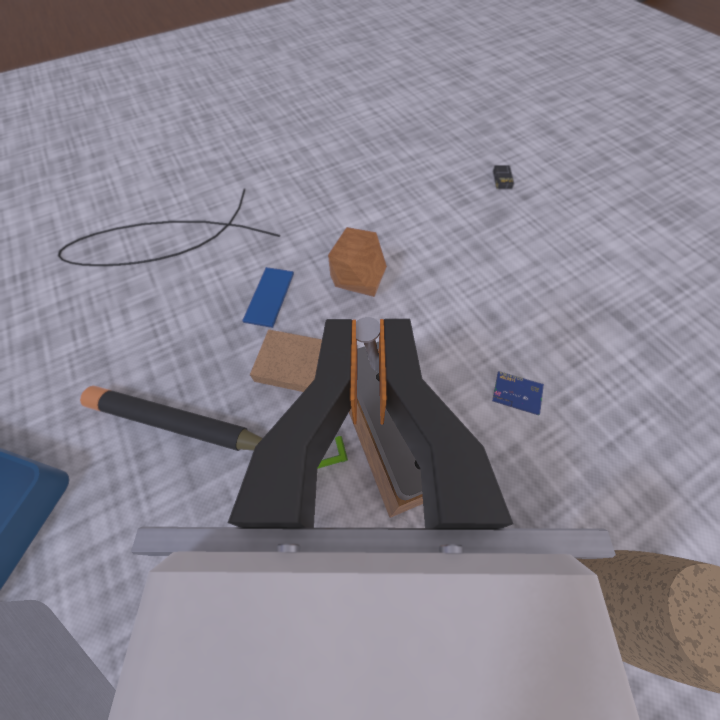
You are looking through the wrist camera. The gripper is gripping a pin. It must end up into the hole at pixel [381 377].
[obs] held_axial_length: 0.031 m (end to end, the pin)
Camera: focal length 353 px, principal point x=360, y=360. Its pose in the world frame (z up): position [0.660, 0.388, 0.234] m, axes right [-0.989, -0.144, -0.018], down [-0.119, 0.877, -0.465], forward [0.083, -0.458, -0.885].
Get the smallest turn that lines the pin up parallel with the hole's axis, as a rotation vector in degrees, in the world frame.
[0, -8, 0]
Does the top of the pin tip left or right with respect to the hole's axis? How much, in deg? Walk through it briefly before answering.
Lower end at x=377, y=371
30 mm back along its center line: x=366, y=330
If it were straight, that would be at x=380, y=330
The difference has a component of 13.7 px left
At about 3.14 px/mm, that's 13.7 / 3.14 = 4.4 mm
Its top leans asin(4.4 / 30) = 8° that way, so its lower end points right
Answer: 8° left
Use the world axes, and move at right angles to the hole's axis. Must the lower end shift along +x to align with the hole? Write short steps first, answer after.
Move right ≈ 1.6 mm, along [-1.00, -0.05, 0.00]
Move to the far side ≈ 8.1 mm, along [0.05, -1.00, 0.00]
x: 1.6 × -1.0 + 8.1 × 0.05 = -1.2 mm
Answer: no
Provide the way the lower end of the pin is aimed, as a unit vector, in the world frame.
[-0.15, -0.01, -0.99]
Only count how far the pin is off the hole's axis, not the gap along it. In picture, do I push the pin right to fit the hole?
Yes
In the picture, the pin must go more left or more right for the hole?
More right
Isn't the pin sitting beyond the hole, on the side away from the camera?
No
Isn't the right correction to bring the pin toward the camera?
No
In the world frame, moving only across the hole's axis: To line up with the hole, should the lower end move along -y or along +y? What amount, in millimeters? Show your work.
Move right ≈ 1.6 mm, along [-1.00, -0.05, 0.00]
Move to the far side ≈ 8.1 mm, along [0.05, -1.00, 0.00]
y: 1.6 × -0.05 + 8.1 × -1.0 = -8.2 mm
Answer: 8.2 mm -y
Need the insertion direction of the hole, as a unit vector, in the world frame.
[0.00, 0.00, -1.00]
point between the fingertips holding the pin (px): x=368, y=336
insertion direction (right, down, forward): [0.02, 0.47, 0.88]
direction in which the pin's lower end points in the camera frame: [0.16, 0.47, 0.87]
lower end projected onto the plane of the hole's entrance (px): x=376, y=393
